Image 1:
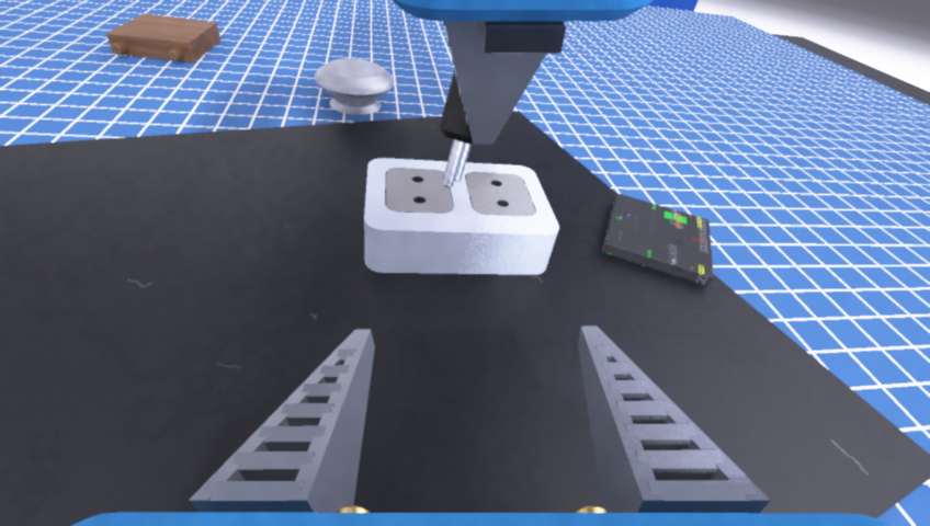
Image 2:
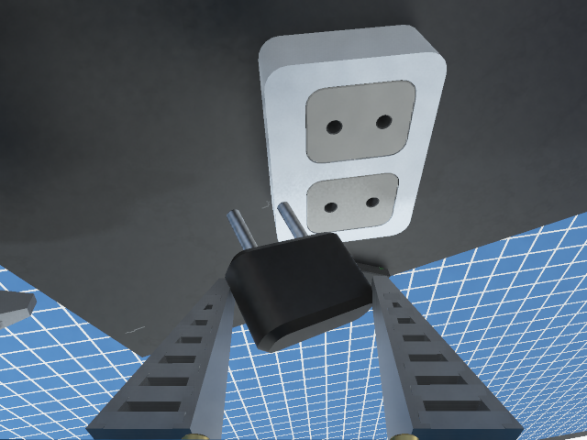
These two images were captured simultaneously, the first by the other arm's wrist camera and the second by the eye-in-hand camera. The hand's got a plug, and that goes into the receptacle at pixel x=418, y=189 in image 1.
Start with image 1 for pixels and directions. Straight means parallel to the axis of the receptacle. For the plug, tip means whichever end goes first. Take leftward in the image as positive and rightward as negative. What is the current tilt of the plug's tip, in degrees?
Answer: 10°
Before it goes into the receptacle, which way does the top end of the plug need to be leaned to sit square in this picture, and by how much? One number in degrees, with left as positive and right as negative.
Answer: 10°
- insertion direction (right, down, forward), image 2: [-0.14, -0.70, 0.70]
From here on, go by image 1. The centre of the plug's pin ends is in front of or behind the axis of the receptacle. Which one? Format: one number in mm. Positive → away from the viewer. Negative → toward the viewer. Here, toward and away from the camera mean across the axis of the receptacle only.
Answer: -39.9
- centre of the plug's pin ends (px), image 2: (258, 208)
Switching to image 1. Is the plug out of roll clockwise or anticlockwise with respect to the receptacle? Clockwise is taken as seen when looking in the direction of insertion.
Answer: clockwise
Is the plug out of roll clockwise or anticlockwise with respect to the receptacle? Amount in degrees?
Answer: clockwise, 20°
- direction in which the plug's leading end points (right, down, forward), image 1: [-0.29, 0.90, 0.32]
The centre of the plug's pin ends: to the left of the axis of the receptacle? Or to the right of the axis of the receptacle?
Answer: right
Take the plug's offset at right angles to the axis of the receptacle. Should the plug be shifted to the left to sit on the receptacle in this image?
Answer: Yes
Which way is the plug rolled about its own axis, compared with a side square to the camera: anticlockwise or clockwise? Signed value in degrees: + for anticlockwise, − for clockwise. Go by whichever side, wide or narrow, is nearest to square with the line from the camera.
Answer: -8
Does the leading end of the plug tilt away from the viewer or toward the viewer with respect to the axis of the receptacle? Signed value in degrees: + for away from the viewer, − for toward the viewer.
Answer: -21
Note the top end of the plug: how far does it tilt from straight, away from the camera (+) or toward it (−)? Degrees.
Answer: 21°
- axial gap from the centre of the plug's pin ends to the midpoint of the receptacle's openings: 29.2 mm
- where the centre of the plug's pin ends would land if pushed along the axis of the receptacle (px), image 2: (251, 156)
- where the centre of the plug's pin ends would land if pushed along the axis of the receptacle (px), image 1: (443, 241)
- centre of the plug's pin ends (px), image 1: (451, 183)
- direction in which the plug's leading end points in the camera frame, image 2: [-0.46, -0.76, 0.47]
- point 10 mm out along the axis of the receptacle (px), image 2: (366, 139)
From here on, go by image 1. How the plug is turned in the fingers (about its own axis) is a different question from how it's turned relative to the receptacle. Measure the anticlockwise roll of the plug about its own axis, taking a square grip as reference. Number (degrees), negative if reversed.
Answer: -25
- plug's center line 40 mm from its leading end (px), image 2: (316, 312)
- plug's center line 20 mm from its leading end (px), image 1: (465, 132)
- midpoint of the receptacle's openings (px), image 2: (359, 124)
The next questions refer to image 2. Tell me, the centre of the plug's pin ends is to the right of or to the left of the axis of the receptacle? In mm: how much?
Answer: left, 42.3 mm
